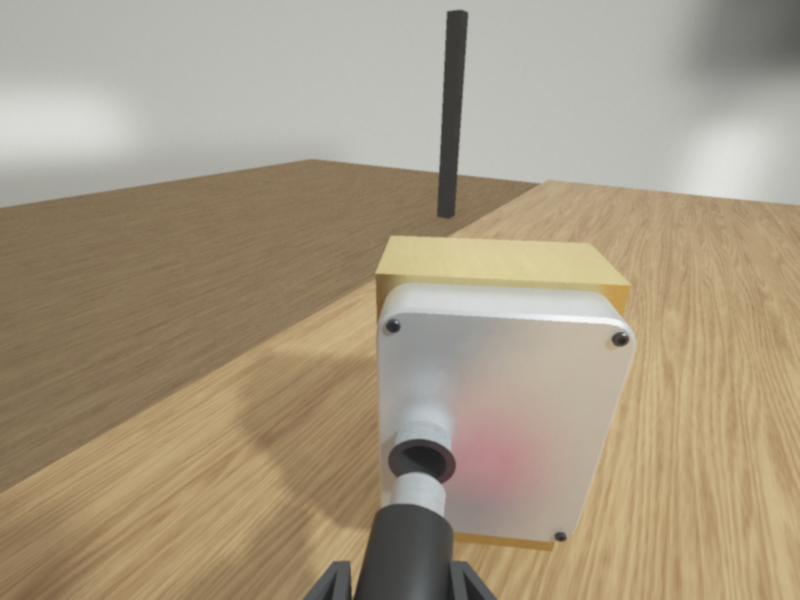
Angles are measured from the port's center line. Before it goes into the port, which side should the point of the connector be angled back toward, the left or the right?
It should be angled back toward the left.

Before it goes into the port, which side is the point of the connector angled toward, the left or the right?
It's angled toward the right.

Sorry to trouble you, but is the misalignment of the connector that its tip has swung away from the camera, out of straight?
No

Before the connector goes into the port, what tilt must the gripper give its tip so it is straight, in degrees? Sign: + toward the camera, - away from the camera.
-2°

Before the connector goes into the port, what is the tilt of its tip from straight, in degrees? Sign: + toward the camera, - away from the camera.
+2°
